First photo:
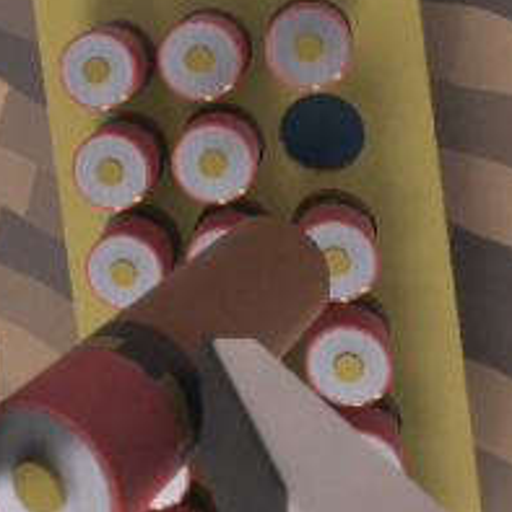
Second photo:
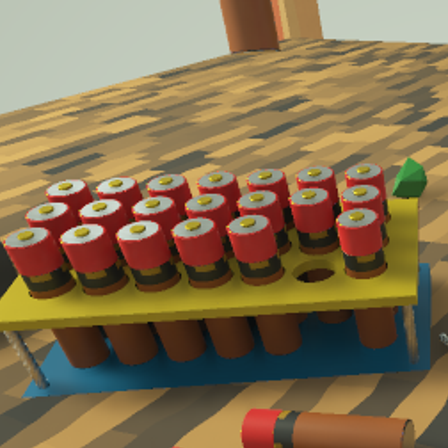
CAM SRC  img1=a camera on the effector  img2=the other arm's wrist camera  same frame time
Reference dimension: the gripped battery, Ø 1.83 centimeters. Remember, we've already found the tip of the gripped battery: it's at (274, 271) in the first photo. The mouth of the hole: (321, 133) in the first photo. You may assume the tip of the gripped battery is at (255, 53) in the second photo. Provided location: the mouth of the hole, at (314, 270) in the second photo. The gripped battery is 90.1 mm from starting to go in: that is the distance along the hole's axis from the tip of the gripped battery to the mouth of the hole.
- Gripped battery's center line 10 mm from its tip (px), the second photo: (249, 23)
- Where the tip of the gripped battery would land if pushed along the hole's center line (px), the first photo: (290, 155)
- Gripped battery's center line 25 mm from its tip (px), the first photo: (205, 333)
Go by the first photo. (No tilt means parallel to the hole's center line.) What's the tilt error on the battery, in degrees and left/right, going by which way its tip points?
18.8° right
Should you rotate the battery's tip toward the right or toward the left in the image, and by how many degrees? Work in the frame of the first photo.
Toward the left, 18.8°
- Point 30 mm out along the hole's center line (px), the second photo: (300, 209)
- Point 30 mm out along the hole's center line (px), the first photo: (321, 159)
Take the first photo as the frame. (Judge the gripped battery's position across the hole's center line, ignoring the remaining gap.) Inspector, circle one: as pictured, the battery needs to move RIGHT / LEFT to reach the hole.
Right
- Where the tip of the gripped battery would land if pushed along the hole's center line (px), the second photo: (306, 262)
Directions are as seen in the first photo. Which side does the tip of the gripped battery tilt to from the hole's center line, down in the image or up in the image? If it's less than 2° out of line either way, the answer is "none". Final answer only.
Up
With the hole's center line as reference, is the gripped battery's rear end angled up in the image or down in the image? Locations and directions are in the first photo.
Down
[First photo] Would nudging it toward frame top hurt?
No
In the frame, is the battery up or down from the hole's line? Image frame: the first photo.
It's down from the line in the frame.
